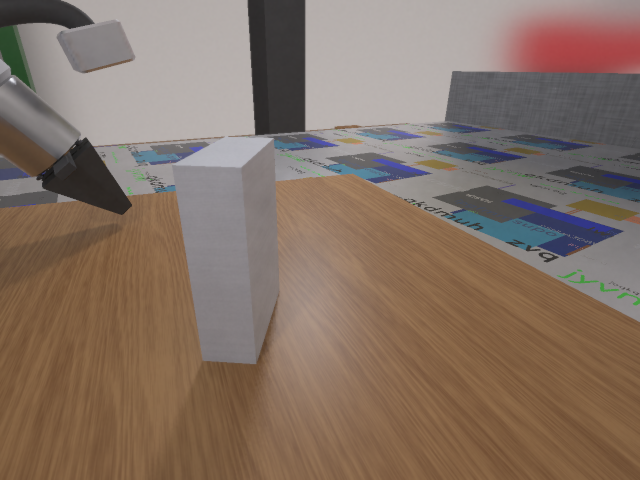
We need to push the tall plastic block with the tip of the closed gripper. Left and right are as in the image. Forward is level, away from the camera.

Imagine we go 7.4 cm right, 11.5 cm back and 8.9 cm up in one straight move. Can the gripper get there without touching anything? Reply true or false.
true
